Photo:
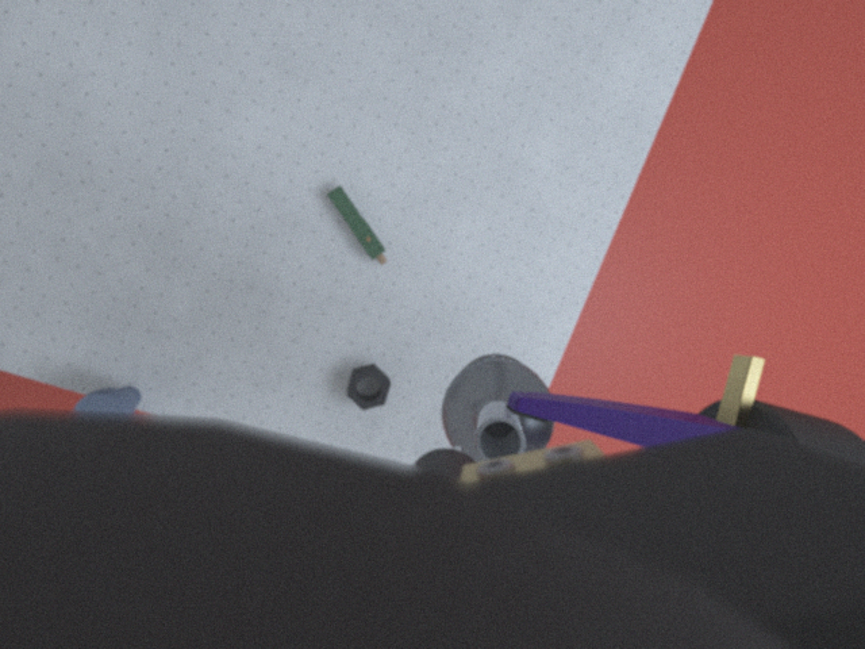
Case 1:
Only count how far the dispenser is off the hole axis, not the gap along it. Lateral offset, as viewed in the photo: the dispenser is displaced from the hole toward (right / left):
Left
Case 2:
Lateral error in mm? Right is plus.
-15.0 mm
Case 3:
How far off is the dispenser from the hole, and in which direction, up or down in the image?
1.2 mm down
